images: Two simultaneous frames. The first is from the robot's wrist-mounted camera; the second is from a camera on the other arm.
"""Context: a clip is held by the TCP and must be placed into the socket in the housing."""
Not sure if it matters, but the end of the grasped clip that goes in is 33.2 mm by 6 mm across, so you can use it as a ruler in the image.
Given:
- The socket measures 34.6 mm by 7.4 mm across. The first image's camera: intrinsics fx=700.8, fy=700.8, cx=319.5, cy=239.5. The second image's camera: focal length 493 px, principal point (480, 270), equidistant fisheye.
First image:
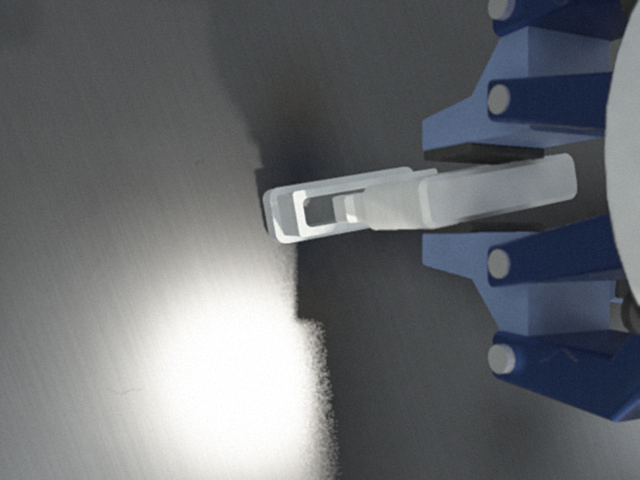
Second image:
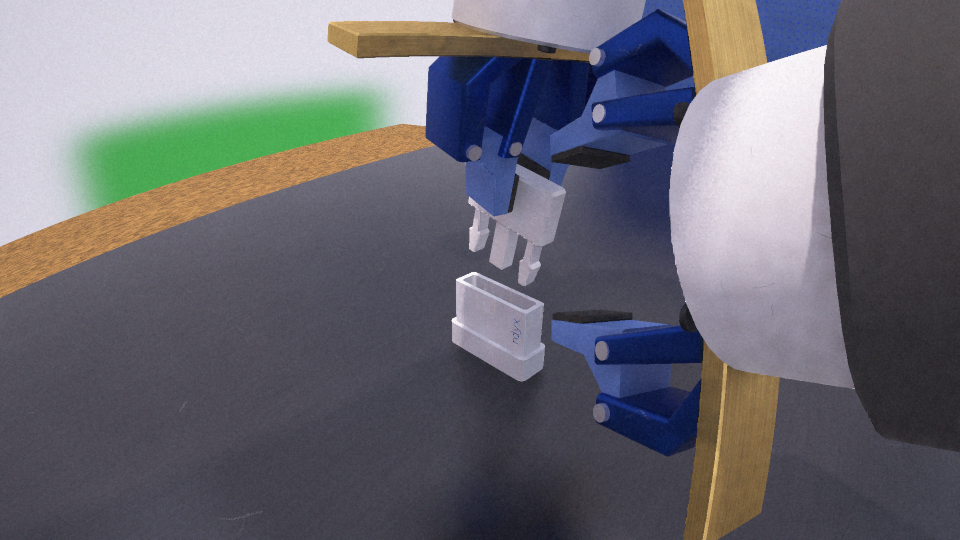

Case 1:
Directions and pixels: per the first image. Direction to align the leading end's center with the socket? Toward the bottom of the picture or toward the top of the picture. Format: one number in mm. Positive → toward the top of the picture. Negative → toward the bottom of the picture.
0

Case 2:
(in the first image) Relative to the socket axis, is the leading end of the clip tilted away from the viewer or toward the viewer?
Toward

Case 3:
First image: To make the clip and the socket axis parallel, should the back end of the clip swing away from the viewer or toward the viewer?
Toward

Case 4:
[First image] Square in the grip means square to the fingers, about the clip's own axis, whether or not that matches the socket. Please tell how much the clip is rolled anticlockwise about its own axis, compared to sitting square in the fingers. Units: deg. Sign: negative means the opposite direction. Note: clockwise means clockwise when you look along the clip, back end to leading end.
10

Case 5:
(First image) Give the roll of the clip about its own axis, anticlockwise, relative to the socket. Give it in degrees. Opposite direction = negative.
0

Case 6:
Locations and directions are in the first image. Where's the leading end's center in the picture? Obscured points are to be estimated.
(389, 199)

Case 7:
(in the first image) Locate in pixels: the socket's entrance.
(370, 201)

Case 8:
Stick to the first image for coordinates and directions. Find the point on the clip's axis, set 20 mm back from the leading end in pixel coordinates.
(441, 194)

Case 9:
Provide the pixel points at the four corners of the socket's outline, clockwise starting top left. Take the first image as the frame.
(301, 198), (430, 176), (435, 205), (306, 228)

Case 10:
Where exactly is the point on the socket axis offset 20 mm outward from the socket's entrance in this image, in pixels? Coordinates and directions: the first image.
(399, 199)

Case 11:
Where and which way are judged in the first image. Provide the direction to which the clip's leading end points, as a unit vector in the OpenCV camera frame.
[-0.45, 0.00, 0.89]

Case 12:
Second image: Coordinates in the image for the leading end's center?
(500, 264)

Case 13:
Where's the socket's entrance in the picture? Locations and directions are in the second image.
(498, 291)

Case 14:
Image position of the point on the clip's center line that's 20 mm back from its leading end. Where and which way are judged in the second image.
(509, 219)

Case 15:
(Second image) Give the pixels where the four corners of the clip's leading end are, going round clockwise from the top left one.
(468, 248), (479, 244), (534, 281), (523, 286)

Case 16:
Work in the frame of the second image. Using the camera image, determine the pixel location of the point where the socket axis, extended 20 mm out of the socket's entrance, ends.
(499, 245)

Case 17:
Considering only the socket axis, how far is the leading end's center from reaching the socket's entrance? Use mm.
12 mm

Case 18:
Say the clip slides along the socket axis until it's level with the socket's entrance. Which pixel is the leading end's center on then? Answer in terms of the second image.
(499, 291)

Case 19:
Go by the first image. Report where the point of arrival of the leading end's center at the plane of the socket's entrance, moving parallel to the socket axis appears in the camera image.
(372, 201)

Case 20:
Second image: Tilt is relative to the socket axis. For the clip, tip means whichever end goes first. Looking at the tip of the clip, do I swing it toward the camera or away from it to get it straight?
Toward

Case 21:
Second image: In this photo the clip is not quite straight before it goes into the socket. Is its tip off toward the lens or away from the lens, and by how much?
Away from the lens, 9°
